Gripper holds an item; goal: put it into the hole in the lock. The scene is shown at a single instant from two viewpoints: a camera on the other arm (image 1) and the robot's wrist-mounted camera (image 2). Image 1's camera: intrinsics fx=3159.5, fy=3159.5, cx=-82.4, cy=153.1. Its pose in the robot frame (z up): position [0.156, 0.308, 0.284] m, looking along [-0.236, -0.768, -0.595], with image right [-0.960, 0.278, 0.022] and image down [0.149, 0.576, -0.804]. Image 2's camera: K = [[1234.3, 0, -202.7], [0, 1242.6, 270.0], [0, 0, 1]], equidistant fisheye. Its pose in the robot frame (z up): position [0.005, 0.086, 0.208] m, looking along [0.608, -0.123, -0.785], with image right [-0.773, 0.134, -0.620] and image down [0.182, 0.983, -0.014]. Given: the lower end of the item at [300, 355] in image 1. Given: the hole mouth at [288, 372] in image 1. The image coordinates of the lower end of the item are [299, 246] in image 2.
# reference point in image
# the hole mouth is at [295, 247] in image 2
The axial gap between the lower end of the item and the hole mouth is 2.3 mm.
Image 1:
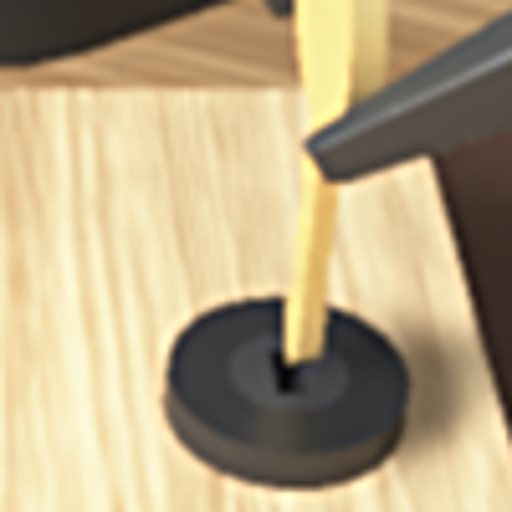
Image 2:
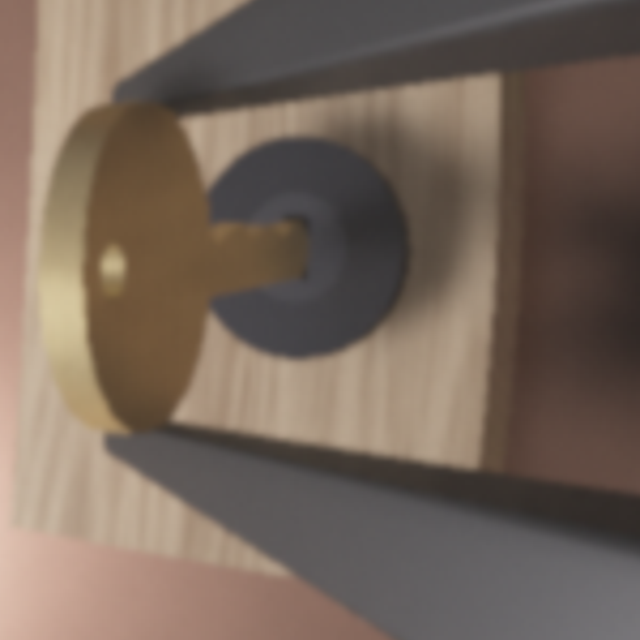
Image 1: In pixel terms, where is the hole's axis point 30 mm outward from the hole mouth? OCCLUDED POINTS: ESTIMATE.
[315, 145]

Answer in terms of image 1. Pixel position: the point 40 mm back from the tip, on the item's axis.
[333, 61]

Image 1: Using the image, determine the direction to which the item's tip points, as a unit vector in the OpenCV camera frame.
[0.00, 0.76, 0.65]

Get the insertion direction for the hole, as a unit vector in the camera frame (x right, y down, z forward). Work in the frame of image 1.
[-0.02, 0.80, 0.59]

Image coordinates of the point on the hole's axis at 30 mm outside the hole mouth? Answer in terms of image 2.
[213, 237]

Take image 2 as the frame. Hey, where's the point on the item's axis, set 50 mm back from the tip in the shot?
[119, 269]

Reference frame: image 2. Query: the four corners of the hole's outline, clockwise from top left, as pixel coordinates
[283, 214], [310, 216], [306, 280], [280, 278]

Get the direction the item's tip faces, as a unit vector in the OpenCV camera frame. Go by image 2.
[0.64, -0.05, 0.77]

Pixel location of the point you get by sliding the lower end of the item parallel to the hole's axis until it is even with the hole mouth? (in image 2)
[304, 247]

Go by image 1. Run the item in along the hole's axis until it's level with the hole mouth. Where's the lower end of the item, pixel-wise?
[298, 372]

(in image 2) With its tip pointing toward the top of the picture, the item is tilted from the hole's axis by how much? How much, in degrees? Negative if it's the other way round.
3.9

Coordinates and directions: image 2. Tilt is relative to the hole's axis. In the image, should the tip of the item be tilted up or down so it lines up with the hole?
down

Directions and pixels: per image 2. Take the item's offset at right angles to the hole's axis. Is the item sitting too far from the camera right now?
No

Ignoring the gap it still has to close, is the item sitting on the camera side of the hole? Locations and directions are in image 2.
Yes
